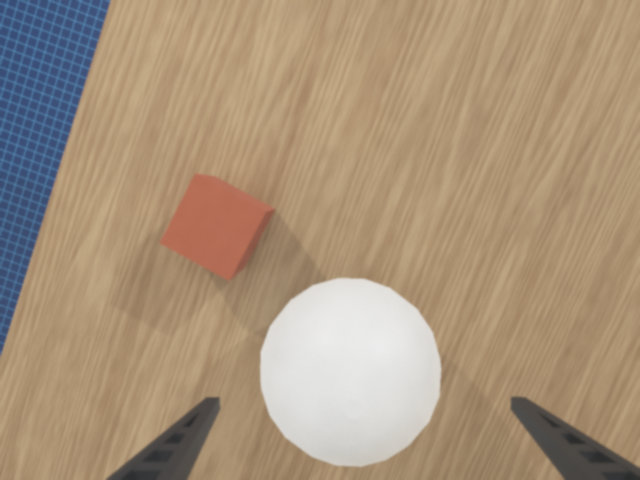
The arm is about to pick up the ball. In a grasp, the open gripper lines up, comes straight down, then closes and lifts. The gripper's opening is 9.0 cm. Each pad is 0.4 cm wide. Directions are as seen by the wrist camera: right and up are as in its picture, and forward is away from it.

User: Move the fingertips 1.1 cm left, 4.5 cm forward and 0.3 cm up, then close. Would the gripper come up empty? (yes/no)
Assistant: no
